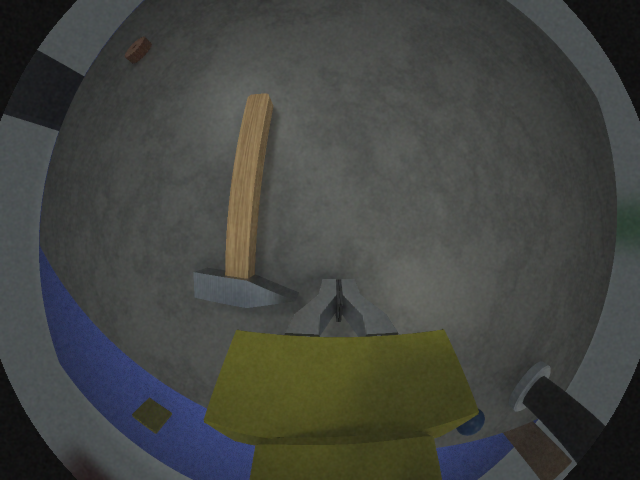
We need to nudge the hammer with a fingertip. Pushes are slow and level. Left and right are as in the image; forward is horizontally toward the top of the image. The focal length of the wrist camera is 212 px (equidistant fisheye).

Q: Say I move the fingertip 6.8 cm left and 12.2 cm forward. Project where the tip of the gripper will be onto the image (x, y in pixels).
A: (249, 130)

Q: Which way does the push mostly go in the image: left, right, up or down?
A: up

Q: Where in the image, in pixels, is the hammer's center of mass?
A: (236, 277)

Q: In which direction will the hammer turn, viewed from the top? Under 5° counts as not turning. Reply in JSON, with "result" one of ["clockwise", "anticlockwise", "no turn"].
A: {"result": "anticlockwise"}
